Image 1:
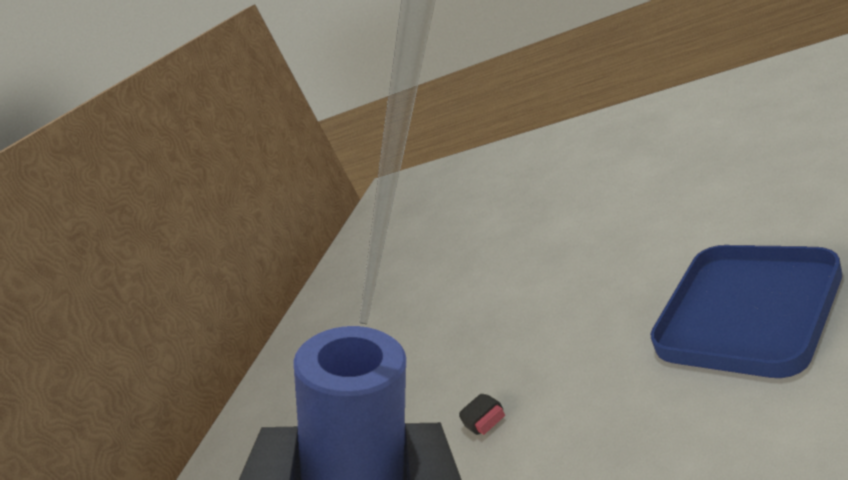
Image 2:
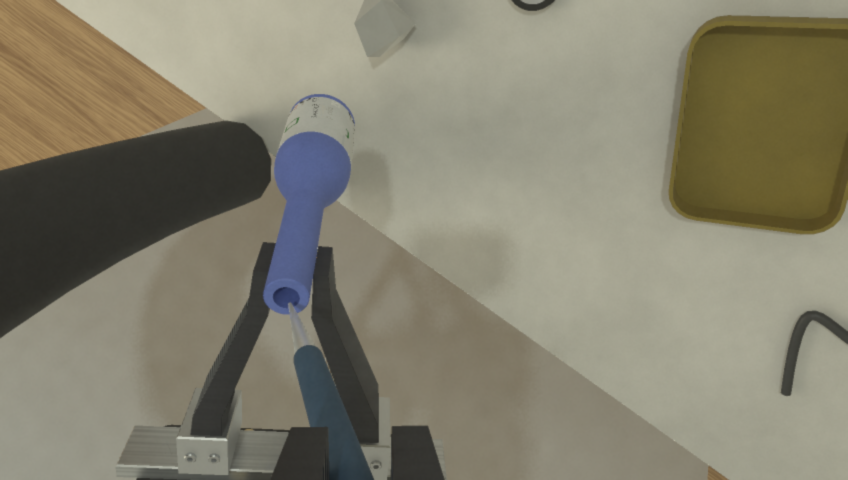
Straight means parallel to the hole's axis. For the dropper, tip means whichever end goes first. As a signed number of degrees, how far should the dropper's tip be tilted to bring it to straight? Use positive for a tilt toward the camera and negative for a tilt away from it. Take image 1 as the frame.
-27°
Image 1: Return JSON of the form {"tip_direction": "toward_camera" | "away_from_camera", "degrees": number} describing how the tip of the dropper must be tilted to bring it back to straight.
{"tip_direction": "away_from_camera", "degrees": 27}
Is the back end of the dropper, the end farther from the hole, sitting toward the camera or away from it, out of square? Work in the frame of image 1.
Away from it
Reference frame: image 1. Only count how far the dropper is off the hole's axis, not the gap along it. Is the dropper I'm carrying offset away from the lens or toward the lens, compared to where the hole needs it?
It's offset away from the lens.
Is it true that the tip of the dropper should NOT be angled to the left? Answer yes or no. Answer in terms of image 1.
yes
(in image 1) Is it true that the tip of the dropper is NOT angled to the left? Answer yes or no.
no
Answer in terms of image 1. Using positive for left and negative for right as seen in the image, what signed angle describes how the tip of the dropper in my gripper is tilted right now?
11°
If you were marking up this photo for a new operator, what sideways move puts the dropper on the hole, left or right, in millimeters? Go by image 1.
Left, 2 mm
